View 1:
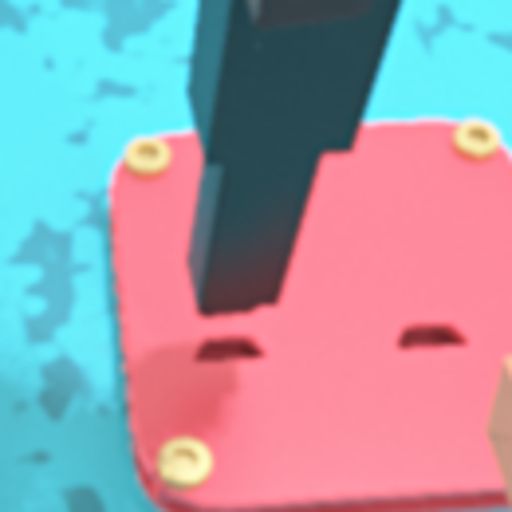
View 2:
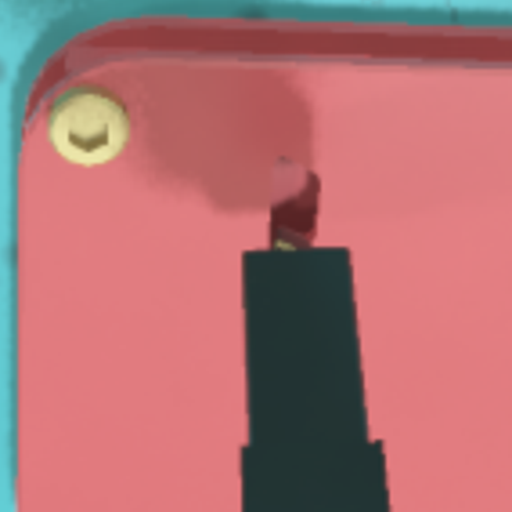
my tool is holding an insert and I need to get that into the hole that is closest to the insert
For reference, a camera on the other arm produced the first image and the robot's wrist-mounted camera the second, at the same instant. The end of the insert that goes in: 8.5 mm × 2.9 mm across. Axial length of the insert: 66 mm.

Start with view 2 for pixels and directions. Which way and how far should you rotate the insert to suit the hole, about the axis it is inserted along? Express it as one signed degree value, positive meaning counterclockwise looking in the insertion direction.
-4°

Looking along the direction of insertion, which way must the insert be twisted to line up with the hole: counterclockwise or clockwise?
clockwise

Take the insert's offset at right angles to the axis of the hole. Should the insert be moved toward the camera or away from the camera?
away from the camera

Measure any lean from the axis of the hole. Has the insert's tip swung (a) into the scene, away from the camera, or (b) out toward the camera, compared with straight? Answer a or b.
b

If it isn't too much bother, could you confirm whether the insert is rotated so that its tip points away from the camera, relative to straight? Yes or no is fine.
No
